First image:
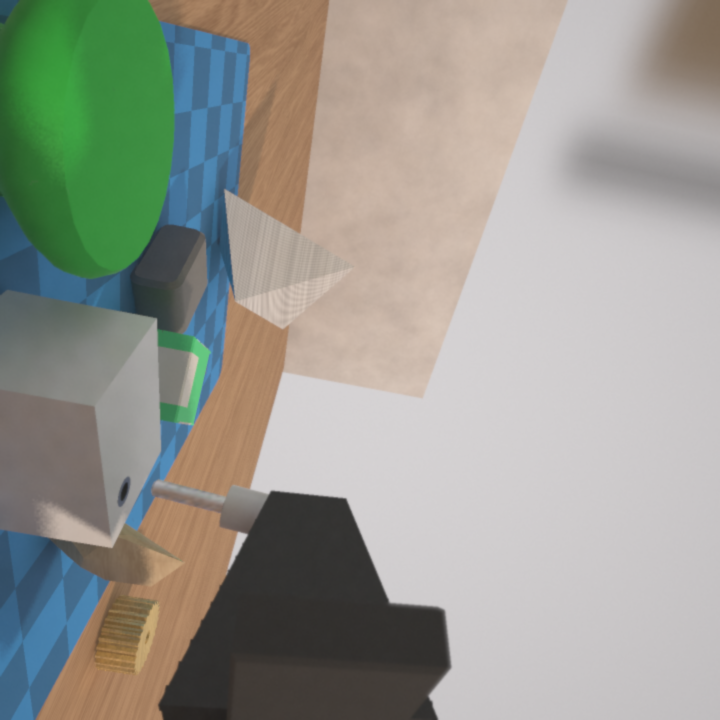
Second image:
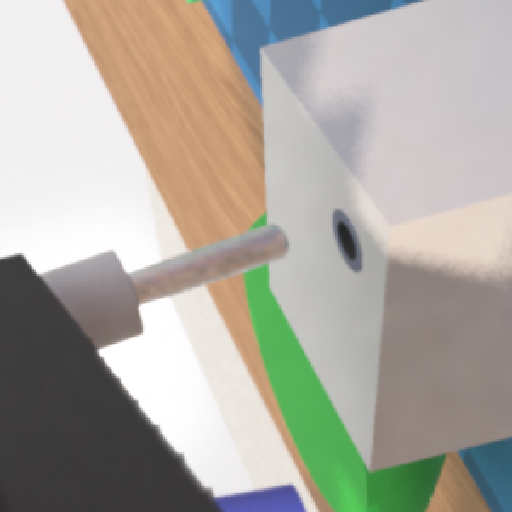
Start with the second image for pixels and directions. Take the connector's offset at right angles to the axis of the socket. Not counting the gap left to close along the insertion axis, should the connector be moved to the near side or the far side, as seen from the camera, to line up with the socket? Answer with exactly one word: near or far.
near
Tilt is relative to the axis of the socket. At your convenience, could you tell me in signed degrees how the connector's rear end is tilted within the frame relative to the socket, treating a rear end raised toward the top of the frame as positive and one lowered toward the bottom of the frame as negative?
-3.5°
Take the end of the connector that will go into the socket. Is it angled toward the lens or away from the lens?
Away from the lens
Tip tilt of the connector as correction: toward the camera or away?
As correction, the tip should be tilted 3.7° toward the camera.
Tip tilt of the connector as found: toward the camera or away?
As found, the tip is tilted 3.7° away from the camera.
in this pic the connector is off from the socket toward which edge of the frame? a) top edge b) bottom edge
a
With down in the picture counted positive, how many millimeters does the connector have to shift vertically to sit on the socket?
2.0 mm
